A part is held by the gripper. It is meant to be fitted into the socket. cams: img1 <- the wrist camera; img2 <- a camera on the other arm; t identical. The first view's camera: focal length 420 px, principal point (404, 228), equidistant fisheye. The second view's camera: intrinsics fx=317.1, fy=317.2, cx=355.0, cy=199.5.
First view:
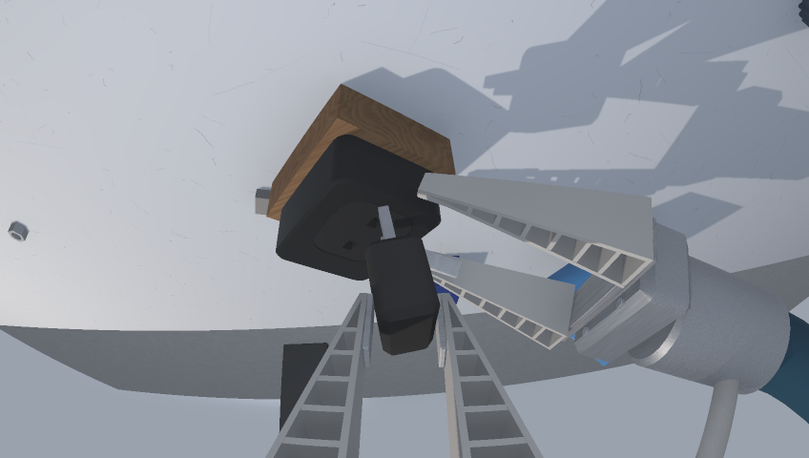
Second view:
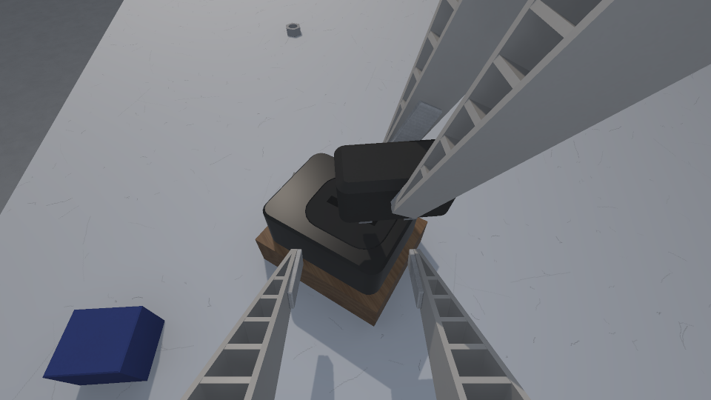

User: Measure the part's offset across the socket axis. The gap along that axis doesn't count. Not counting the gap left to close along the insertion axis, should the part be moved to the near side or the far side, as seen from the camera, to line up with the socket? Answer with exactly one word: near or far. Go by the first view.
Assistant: far

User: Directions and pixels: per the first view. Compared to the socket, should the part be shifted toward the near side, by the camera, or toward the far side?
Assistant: Toward the far side, 16.9 mm.

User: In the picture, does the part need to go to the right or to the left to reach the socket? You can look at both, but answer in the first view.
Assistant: It needs to go to the left.

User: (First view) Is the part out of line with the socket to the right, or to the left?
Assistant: right

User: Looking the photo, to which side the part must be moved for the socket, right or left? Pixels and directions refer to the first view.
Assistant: Left

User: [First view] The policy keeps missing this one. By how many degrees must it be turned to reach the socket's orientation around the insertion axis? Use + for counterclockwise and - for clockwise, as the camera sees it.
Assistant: -36°

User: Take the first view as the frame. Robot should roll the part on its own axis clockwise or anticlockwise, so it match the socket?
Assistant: clockwise

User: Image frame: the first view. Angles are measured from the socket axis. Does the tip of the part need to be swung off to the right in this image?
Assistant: Yes.
